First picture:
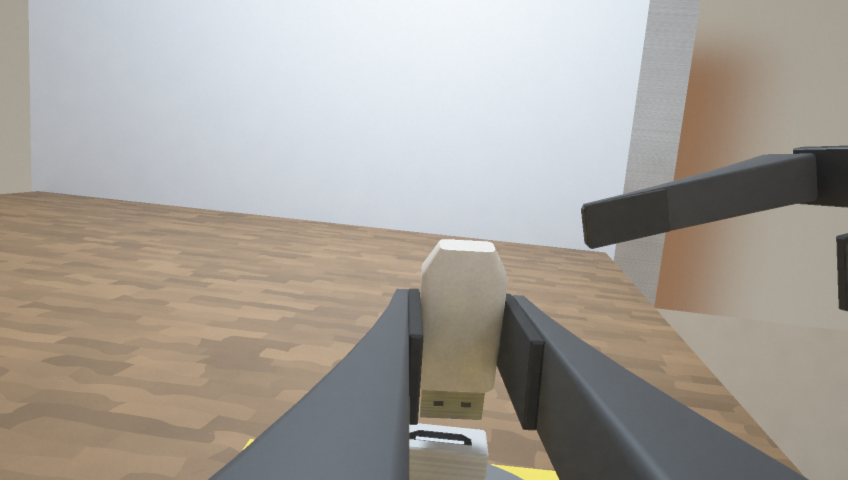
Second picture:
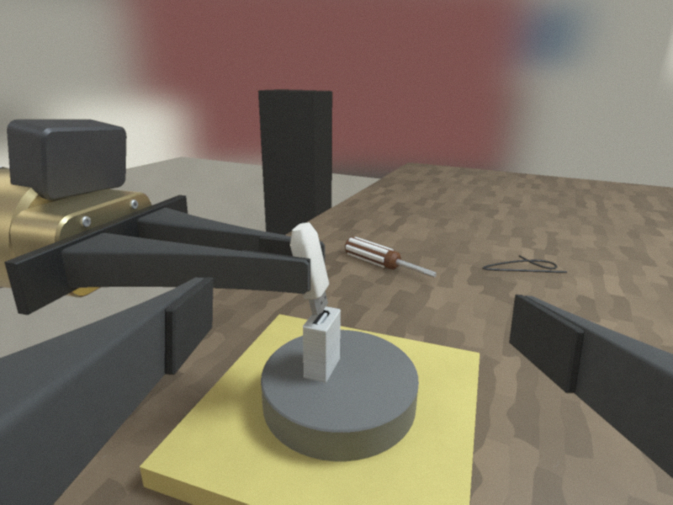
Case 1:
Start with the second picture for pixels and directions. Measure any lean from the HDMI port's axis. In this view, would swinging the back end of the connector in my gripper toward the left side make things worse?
Yes
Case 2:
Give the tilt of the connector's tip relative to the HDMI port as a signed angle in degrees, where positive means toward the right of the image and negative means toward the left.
+12.4°
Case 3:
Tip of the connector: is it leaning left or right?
Right.
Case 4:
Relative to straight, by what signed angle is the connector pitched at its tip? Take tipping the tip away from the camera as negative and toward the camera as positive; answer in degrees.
+5.4°
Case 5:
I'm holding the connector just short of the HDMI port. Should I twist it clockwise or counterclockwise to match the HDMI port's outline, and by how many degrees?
Clockwise, 4.3 degrees.
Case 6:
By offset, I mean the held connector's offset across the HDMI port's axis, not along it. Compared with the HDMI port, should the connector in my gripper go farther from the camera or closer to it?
It should go farther from the camera.
